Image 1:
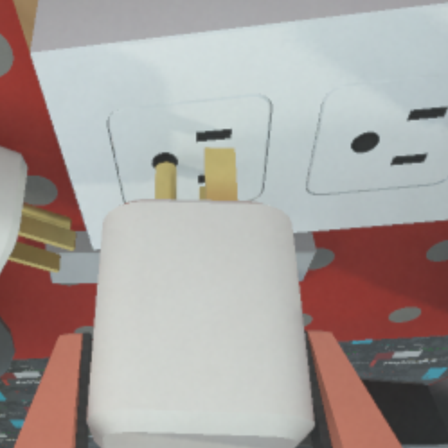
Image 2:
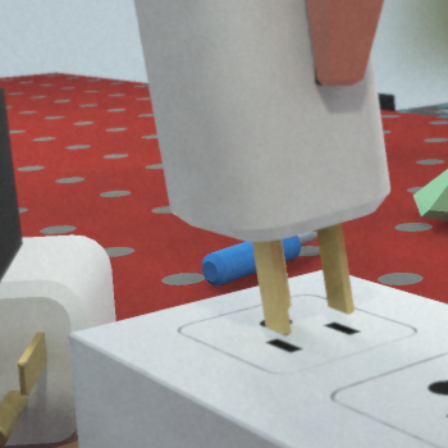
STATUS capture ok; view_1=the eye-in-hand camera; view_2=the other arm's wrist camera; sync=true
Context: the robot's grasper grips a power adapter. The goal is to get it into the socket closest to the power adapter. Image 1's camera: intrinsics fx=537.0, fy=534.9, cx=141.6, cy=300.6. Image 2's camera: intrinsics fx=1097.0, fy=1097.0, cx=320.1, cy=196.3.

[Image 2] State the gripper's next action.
Swing the power adapter's back end 6° to the right, pivoting on its tip. Twist it 6° anticlockwise, as seen from its back end. Then guide it straight in.
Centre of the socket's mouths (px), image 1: (190, 159)
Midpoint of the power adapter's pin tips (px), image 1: (192, 168)
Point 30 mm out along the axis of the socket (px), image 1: (200, 268)
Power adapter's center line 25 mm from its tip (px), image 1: (193, 265)
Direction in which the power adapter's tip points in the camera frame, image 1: [0.03, -0.89, 0.45]
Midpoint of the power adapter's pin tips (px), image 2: (295, 315)
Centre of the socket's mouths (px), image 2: (295, 330)
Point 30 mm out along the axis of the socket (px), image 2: (287, 162)
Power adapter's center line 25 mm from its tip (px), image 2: (274, 177)
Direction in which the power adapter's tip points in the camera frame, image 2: [0.14, 0.97, 0.20]
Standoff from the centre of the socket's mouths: 0.3 cm
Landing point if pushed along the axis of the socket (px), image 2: (296, 330)
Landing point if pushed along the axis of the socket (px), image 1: (191, 159)
